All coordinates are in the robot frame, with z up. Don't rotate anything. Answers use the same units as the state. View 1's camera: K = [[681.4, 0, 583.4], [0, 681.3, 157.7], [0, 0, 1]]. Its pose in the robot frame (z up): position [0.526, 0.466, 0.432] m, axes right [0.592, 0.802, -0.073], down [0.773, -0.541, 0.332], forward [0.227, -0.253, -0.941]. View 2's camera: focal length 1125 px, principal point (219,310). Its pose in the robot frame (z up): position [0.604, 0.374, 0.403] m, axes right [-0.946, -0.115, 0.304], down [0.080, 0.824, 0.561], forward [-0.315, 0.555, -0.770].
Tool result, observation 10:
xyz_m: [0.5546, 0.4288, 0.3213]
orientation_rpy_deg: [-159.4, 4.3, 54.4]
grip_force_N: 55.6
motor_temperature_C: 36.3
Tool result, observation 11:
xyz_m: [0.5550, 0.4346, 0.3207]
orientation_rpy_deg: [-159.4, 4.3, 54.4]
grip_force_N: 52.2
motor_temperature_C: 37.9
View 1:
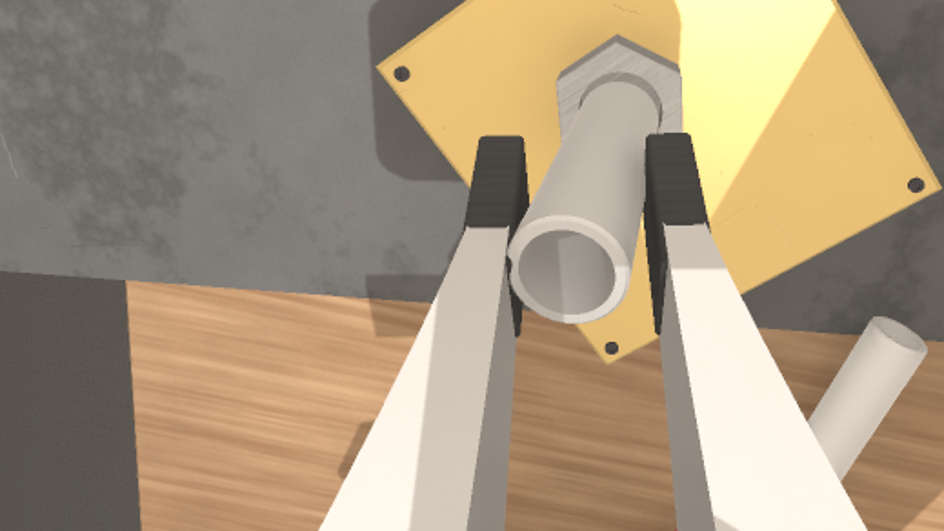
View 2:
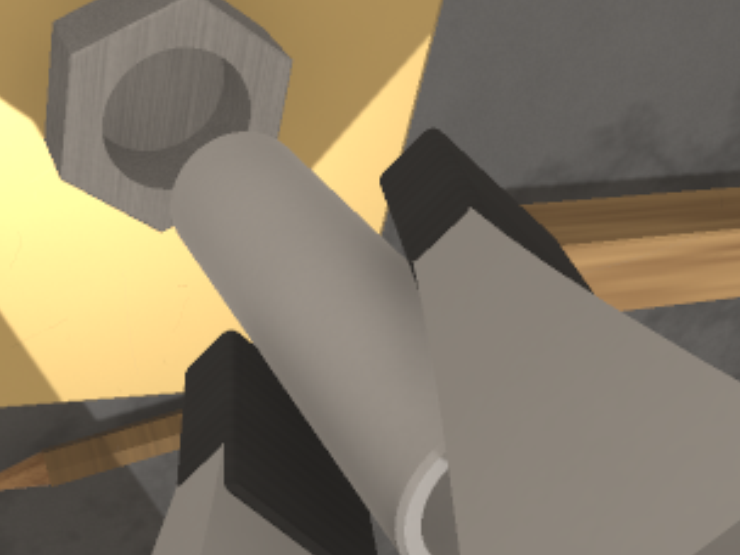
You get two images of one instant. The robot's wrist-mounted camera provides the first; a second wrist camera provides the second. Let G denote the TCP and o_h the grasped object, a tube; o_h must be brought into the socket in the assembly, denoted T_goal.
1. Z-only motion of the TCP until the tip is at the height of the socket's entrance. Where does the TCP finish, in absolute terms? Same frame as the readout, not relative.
[0.5550, 0.4346, 0.3030]
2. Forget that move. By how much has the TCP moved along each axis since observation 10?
[0.0004, 0.0058, -0.0006]
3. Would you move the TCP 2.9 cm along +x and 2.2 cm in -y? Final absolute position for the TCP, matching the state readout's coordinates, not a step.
[0.5840, 0.4126, 0.3207]
